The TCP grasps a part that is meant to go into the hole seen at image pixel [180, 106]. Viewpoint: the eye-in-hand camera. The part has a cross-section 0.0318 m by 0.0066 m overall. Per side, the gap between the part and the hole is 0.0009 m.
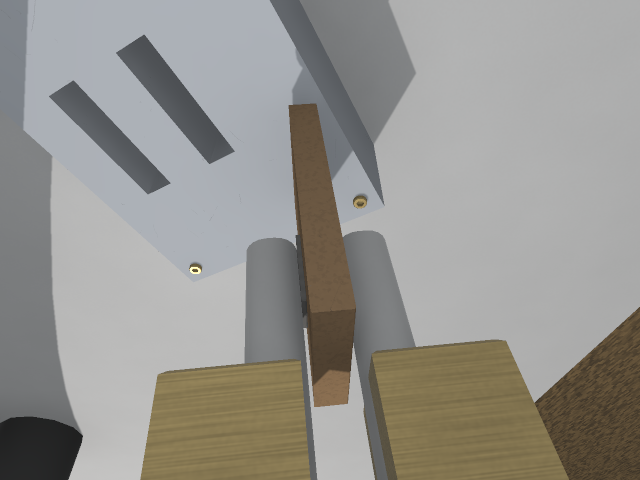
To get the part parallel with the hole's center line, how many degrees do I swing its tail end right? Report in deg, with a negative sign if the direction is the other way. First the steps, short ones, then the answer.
Tip at (304, 159)
50 mm back along its center line: (325, 317)
If it were straight, that would be at (299, 314)
The difference has a component of 26.5 px right
At about 5.33 px/mm, that's 26.5 / 5.33 = 5.0 mm
Its tail end leans asin(5.0 / 50) = 6° that way, so its tip points left
Answer: -6

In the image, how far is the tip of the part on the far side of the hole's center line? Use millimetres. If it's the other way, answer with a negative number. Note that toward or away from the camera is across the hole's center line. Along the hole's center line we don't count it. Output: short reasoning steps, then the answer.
Tip at (304, 159), hole at (180, 106)
Gap along the axis ≈ 1.9 mm
Pushed straight in, it lands at (304, 155)
Its miss has a component of 15.6 px farther from the camera
Scale that way ≈ 3.42 px/mm
Offset = 15.6 / 3.42 = 4.6 mm
Answer: 4.6

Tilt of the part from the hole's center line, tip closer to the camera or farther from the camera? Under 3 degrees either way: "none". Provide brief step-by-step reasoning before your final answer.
If it were straight, the part would be seen about 34° from end-on
It's seen about 35° from end-on
Its tail end leans 35 - 34 = 1° farther from the camera, so its tip points closer to the camera
Answer: none

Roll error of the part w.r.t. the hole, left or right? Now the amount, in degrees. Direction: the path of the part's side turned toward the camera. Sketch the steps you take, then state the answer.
Across its tip, its midline runs from (292, 160) to (317, 158)
Matched to the hole, that would run from (293, 164) to (315, 153)
So it's rolled about 27° right
Answer: Right, 27 degrees

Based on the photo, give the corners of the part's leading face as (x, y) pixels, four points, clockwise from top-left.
(288, 104), (316, 102), (317, 204), (294, 206)

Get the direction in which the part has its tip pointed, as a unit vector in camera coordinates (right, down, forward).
[-0.10, -0.71, 0.70]

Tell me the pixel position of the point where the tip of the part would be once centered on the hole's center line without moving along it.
(178, 110)

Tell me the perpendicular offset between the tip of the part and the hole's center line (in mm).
33.1 mm
